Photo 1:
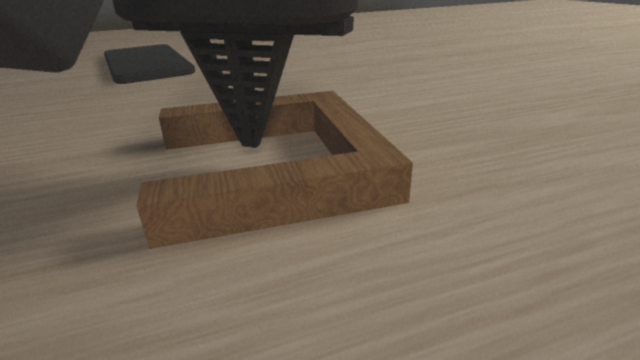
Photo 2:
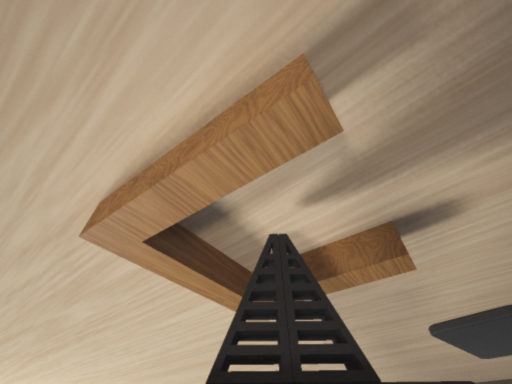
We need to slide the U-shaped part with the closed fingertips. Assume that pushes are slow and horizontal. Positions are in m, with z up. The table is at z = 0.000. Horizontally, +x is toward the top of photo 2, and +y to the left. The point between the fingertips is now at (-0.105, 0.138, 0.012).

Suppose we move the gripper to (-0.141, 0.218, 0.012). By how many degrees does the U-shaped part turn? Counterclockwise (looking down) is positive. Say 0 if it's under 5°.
0
